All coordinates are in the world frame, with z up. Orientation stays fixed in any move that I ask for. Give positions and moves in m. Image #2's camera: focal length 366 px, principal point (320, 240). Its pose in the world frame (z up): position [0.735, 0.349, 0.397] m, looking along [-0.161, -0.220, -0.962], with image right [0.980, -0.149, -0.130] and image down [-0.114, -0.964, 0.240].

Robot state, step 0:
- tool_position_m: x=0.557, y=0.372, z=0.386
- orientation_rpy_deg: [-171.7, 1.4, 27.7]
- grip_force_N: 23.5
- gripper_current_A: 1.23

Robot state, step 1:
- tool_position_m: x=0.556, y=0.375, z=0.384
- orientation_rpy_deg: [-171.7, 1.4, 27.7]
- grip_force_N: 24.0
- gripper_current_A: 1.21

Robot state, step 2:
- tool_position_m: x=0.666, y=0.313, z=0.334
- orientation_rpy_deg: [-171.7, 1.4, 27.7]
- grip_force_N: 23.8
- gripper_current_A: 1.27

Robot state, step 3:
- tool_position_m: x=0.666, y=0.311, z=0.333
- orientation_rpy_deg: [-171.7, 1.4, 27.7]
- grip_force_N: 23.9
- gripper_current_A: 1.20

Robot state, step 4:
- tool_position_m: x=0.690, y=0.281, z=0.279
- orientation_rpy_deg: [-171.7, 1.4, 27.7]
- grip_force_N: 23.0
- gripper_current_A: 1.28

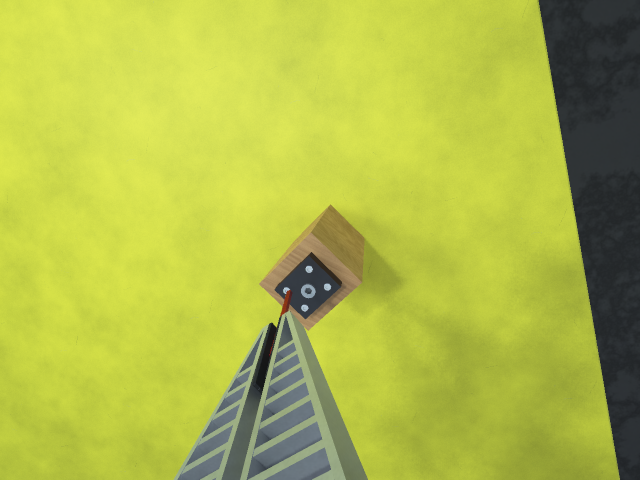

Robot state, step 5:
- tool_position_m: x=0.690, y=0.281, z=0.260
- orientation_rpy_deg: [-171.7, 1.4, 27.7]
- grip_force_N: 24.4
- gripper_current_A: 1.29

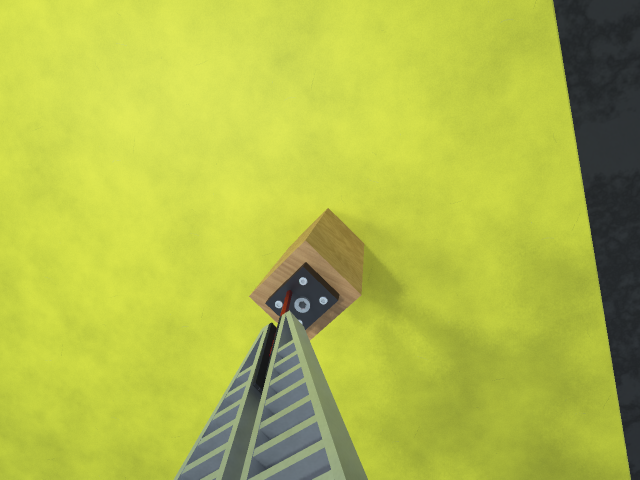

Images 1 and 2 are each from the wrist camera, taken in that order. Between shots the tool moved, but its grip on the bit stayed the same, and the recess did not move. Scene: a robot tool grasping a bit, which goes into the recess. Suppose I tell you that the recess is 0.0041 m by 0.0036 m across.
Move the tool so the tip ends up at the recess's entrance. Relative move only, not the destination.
x=0.006, y=-0.008, z=0.000
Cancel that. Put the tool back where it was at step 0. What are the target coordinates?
x=0.557, y=0.372, z=0.386
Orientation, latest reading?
[-171.7, 1.4, 27.7]
